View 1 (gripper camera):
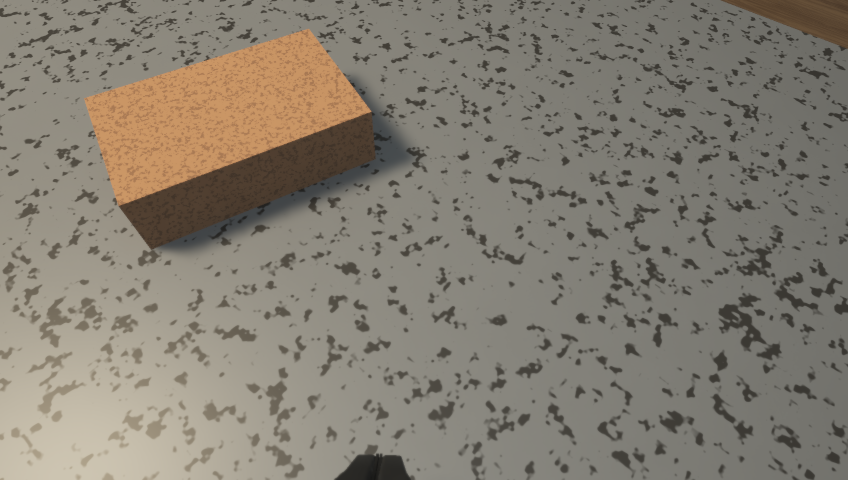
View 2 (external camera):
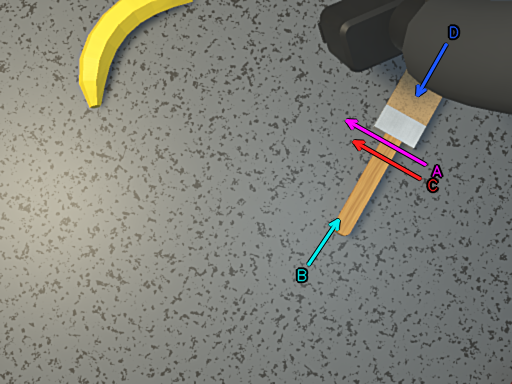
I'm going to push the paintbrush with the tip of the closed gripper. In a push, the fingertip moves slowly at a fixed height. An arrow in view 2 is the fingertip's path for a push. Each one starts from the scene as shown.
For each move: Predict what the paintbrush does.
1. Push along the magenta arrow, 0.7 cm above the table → It slides, and turns clockwise by about 40° (seen from above).
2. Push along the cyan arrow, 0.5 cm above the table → It slides along with almost no turn.
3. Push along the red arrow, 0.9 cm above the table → It slides, and turns clockwise by about 30° (seen from above).
